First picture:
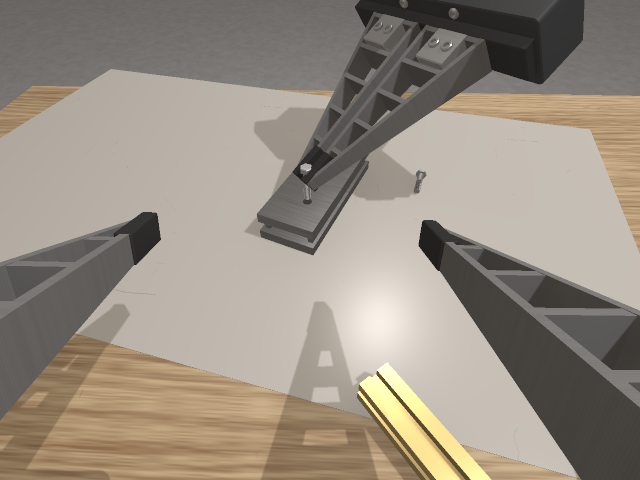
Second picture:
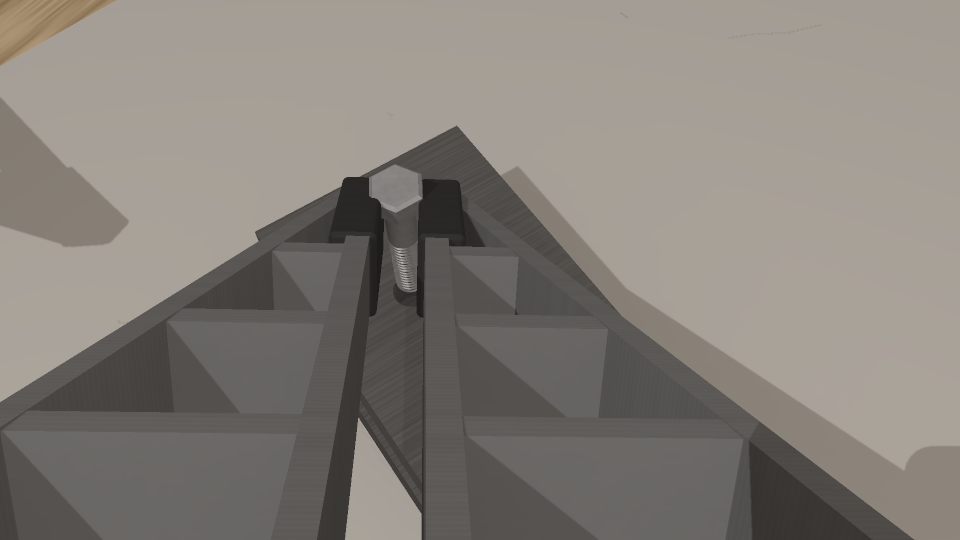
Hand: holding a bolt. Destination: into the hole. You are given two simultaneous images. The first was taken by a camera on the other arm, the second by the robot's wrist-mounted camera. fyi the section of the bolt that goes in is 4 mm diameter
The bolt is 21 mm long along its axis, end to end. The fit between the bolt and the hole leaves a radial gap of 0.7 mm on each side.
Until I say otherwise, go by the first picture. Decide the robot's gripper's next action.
It's lined up and straight, so push it straight in.
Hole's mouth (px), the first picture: [307, 201]
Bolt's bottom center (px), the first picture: [307, 197]
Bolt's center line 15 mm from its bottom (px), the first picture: [306, 176]
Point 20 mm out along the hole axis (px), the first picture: [306, 173]
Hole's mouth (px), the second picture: [412, 290]
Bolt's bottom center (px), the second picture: [410, 280]
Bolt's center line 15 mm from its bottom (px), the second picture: [400, 217]
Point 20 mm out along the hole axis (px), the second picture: [398, 205]
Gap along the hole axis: 0.28 cm
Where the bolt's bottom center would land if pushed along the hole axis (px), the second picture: [412, 291]
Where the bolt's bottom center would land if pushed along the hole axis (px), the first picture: [307, 201]

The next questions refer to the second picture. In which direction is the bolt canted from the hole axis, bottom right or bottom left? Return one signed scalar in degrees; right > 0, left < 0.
+0.1
